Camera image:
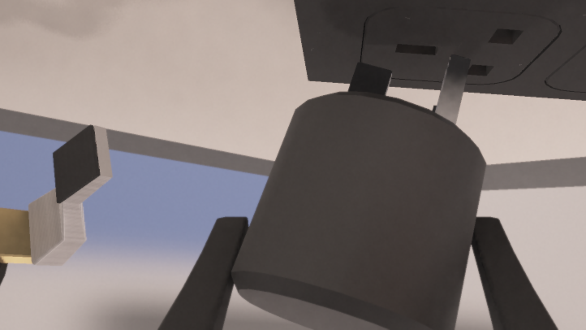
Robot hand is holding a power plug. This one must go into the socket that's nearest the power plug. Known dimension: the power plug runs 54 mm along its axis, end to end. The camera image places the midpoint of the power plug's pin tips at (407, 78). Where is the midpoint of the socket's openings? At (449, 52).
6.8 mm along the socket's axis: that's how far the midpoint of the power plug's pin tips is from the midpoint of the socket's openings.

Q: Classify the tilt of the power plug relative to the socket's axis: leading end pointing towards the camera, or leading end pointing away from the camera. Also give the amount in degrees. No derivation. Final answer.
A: Away, 14 degrees
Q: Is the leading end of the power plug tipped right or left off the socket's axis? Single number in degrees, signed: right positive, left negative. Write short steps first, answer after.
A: Leading end at (407, 78)
50 mm back along its center line: (341, 304)
If it were straight, that would be at (397, 316)
The difference has a component of 50.8 px left
At about 5.24 px/mm, that's 50.8 / 5.24 = 9.7 mm
Its back end leans asin(9.7 / 50) = 11° that way, so its leading end points right
Answer: +11
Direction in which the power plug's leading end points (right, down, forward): [0.28, -0.84, 0.47]
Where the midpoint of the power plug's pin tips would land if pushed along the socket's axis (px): (408, 49)
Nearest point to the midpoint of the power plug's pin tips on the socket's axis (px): (449, 80)
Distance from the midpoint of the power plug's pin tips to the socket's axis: 9.4 mm
